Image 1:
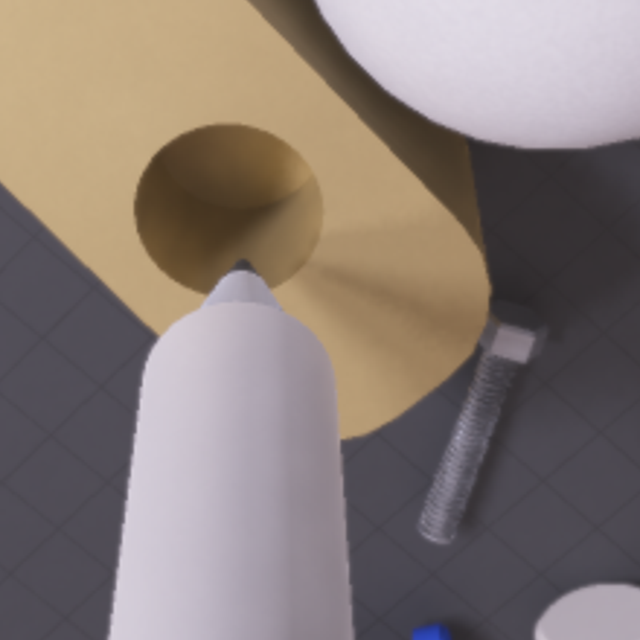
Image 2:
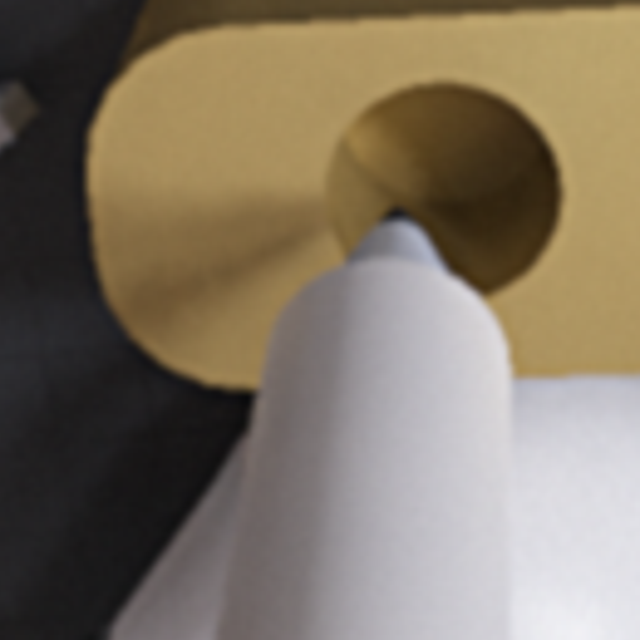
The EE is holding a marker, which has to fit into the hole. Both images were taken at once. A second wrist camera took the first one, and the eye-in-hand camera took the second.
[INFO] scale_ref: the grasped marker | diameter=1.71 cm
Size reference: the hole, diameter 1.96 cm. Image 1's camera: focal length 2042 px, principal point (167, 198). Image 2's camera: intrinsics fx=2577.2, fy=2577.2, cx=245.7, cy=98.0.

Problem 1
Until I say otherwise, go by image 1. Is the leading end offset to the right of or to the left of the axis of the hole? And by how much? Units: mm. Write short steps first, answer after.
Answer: Leading end at (243, 267), hole at (228, 212)
Gap along the axis ≈ 6.7 mm
Pushed straight in, it lands at (245, 240)
Its miss has a component of 20.6 px right
Scale that way ≈ 9.71 px/mm
Offset = 20.6 / 9.71 = 2.1 mm
Final answer: Right, 2.1 mm
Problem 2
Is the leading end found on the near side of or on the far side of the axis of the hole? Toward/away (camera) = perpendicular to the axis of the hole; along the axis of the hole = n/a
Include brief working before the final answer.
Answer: Image 1: leading end at (243, 267), hole at (228, 212)
Image 2: leading end at (398, 216), hole at (443, 194)
Let g be the gap along the axis, d the offset away from image 1's camera, and s the offset to the right in image 1
s ≈ 2.1 mm
In image 1 it looks 5.3 mm out along the axis: 0.39 g + 0.92 d - 0.01 s = 5.3
In image 2 it looks 1.8 mm out along the axis: 0.35 g - 0.66 d + 0.66 s = 1.8
Solving: g = 6.7 mm, d = 2.9 mm
Final answer: Far side
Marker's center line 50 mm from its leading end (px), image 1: (235, 523)
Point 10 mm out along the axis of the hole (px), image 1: (223, 252)
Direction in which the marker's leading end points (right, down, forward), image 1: [0.05, -0.37, 0.93]
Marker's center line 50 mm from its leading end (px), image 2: (372, 536)
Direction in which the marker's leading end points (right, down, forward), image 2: [0.09, -0.35, 0.93]
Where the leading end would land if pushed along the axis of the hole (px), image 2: (400, 187)
